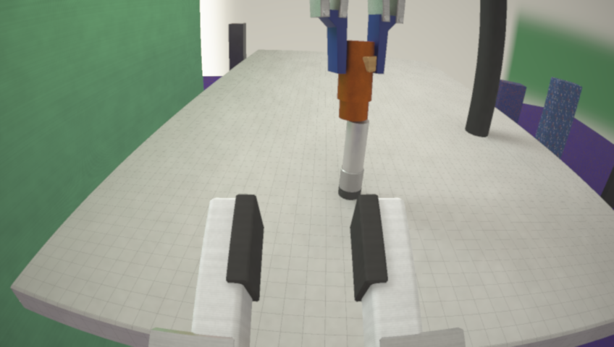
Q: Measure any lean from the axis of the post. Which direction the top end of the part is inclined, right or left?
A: It is inclined to the left.

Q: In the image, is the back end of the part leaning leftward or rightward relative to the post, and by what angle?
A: Leftward, 2°

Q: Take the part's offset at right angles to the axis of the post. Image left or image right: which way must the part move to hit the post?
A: Image right

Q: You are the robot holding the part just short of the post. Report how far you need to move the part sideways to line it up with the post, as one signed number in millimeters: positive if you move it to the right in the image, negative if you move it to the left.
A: +4.6 mm

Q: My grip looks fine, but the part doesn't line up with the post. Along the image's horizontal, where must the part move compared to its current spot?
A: To the right of it.

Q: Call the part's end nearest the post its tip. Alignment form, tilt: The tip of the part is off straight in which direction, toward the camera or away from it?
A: The tip is off straight by 5° toward the camera.

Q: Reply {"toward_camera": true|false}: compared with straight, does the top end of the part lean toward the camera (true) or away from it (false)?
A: {"toward_camera": false}

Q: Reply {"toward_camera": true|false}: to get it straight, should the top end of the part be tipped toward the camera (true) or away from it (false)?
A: {"toward_camera": true}
